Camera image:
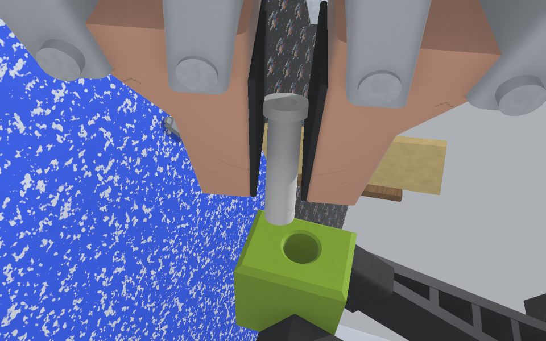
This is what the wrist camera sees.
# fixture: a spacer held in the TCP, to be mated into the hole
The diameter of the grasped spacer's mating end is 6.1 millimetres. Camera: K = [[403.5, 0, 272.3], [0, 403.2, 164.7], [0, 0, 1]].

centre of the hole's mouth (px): (301, 246)
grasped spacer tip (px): (279, 215)
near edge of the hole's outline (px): (299, 262)
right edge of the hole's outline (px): (319, 249)
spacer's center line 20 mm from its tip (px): (284, 127)
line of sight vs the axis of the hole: 35°
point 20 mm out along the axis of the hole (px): (311, 185)
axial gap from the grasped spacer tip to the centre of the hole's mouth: 11.3 mm
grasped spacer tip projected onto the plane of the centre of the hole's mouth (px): (276, 247)
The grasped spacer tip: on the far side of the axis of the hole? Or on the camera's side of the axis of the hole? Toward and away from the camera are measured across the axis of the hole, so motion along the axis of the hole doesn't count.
camera's side
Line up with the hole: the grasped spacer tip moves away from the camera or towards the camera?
away
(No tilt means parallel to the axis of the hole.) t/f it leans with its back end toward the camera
false
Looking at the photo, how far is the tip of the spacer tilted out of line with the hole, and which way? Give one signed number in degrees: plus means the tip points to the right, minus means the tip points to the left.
2°
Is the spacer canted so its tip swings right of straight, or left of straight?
Right
